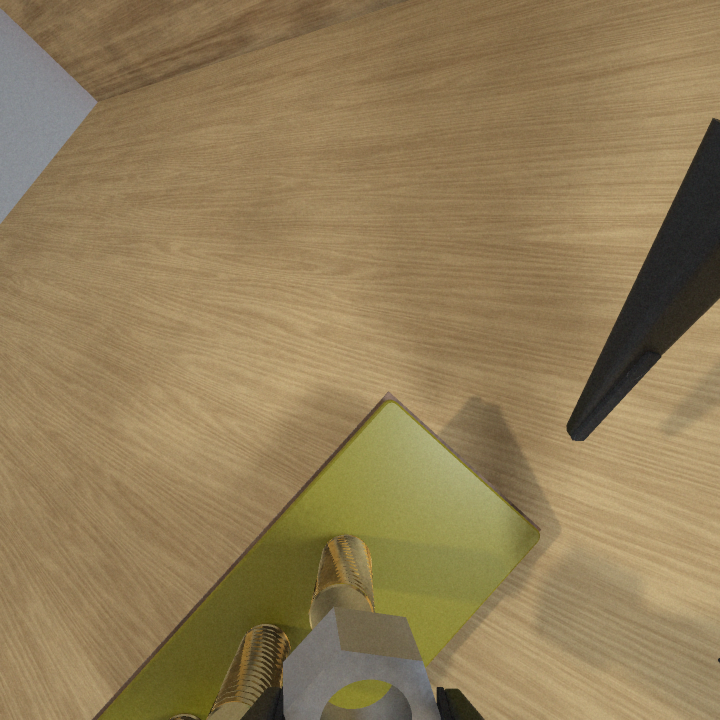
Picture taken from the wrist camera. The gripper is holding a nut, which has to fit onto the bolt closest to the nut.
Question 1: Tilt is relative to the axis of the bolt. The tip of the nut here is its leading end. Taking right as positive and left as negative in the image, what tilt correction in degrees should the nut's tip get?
8.6°
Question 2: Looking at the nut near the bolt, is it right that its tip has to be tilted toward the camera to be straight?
No
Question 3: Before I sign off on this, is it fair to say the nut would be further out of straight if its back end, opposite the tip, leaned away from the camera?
Yes
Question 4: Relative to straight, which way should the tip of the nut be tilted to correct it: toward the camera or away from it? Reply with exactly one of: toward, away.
away
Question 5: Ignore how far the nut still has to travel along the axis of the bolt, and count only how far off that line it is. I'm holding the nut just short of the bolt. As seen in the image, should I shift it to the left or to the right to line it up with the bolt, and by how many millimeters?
To the left, 5 mm
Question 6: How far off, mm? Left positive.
-5 mm
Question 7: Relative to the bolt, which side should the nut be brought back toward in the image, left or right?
Left
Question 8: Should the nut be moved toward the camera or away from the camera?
toward the camera
